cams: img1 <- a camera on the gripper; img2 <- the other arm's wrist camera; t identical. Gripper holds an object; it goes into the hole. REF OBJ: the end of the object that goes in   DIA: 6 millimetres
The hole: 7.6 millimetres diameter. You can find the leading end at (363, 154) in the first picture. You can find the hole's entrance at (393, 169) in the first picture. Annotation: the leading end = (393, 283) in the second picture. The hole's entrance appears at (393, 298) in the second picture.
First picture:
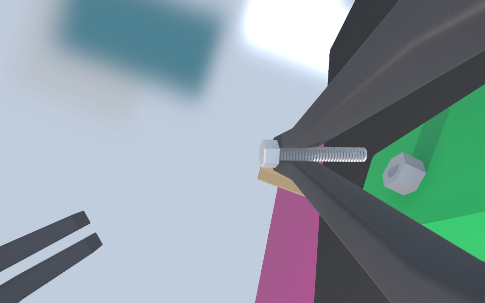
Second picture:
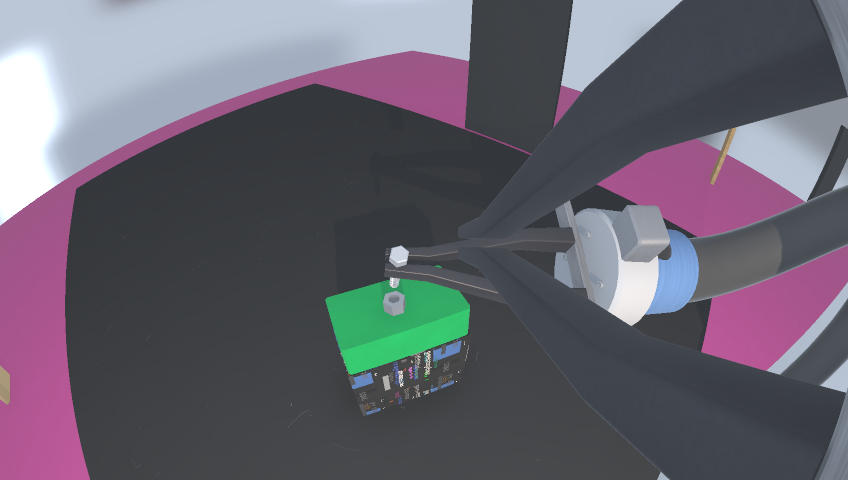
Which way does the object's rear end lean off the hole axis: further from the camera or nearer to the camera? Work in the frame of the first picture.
nearer
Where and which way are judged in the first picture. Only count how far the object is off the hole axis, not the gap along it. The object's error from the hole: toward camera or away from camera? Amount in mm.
Toward camera, 1.2 mm.
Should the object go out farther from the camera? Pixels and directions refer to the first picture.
Yes
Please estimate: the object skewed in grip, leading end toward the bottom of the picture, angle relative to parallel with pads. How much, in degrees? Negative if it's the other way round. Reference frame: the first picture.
0.0
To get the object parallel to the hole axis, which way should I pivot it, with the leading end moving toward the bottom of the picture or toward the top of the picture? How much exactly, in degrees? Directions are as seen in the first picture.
23.0 degrees down
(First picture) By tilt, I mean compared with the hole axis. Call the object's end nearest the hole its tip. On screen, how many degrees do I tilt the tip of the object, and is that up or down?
23.0°, down
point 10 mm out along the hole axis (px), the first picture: (370, 158)
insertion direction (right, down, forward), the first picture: [0.90, 0.44, -0.02]
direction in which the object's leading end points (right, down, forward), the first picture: [0.99, 0.01, 0.15]
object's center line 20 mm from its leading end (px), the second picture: (396, 270)
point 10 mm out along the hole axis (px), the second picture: (392, 287)
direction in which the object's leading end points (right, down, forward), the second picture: [-0.15, 0.49, 0.86]
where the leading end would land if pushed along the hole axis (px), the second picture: (395, 298)
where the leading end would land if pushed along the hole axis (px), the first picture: (394, 169)
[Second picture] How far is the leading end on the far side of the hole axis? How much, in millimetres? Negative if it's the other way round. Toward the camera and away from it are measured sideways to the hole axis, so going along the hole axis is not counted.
-0.2
